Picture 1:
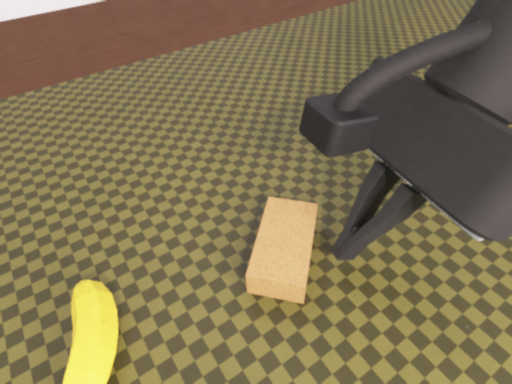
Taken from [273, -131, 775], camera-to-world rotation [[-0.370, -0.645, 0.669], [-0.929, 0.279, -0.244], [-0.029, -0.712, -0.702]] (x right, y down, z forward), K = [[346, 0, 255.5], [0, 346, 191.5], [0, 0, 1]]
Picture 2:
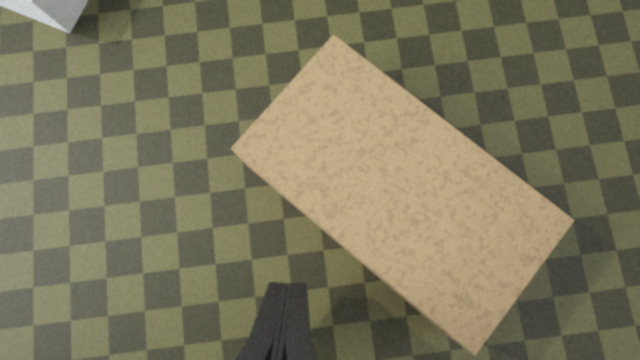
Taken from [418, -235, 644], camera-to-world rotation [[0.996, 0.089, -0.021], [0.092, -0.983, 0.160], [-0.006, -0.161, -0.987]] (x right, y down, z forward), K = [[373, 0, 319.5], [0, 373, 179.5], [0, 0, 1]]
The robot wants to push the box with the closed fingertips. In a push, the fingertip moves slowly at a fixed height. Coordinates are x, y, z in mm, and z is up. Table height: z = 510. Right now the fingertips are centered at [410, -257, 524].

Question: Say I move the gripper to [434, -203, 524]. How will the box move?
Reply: It slides, and turns clockwise by about 40° (seen from above).

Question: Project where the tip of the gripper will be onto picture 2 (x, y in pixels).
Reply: [378, 146]

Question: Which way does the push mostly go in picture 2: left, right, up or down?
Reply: up

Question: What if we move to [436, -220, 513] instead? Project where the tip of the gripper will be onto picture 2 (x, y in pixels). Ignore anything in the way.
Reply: [376, 201]
